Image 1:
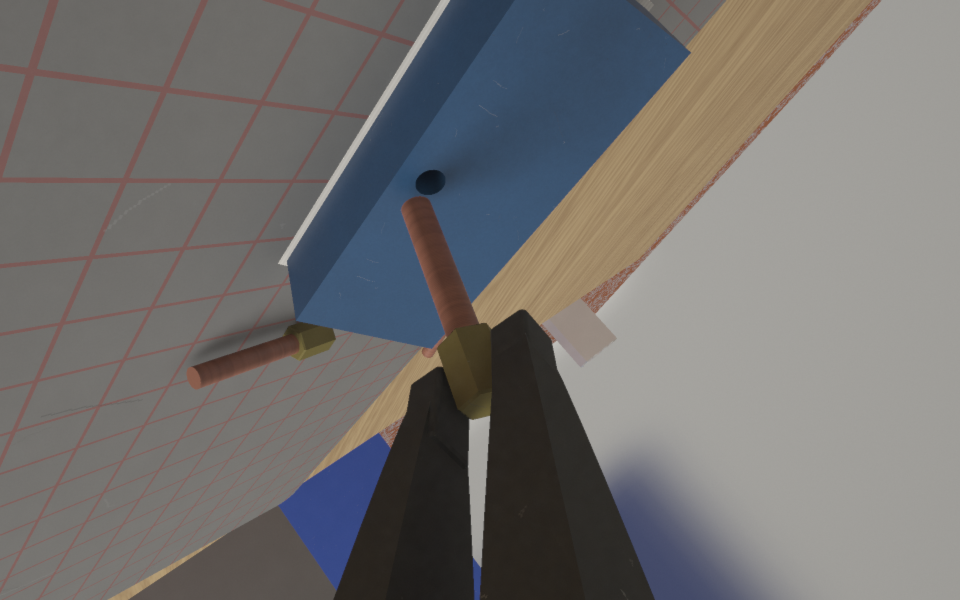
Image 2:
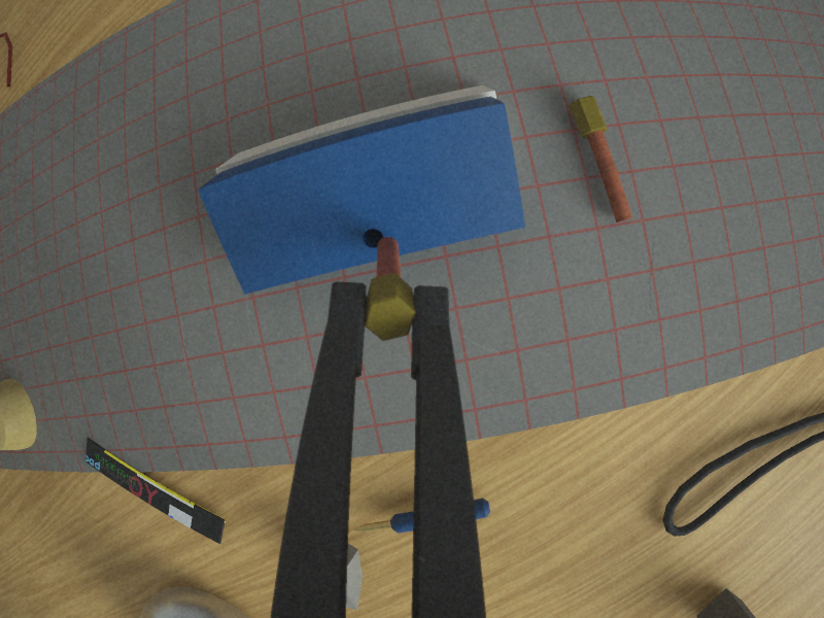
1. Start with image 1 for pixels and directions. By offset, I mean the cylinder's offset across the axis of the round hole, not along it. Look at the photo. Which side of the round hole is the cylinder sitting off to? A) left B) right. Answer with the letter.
A
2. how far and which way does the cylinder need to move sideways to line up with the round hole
5.1 mm right
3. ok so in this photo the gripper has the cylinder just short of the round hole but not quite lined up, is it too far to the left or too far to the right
too far to the left
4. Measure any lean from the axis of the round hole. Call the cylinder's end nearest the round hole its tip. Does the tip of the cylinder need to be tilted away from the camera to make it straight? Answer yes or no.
yes
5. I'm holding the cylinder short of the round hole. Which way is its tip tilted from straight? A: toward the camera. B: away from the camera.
A
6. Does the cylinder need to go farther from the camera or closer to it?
Closer to the camera, by 1.4 mm.
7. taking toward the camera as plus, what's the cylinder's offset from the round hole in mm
-1.4 mm
